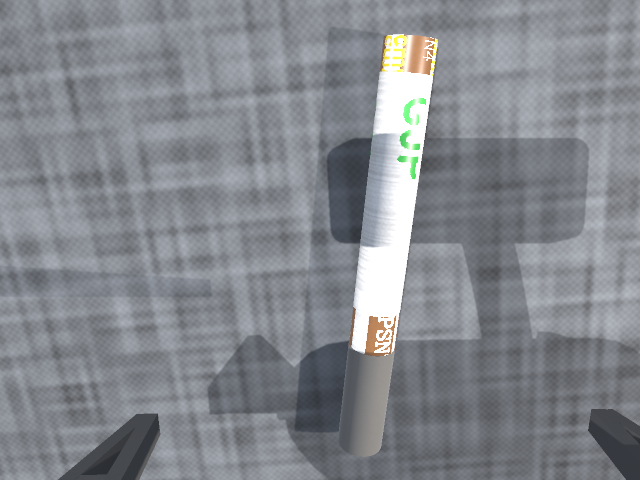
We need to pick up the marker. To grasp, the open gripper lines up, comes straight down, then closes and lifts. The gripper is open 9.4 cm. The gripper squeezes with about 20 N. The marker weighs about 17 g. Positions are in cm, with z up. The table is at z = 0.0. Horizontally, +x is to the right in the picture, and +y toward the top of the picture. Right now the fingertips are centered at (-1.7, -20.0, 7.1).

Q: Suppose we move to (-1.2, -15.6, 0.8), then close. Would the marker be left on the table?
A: No.

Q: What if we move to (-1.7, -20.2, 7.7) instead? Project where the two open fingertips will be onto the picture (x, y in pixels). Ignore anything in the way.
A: (150, 449) and (604, 445)
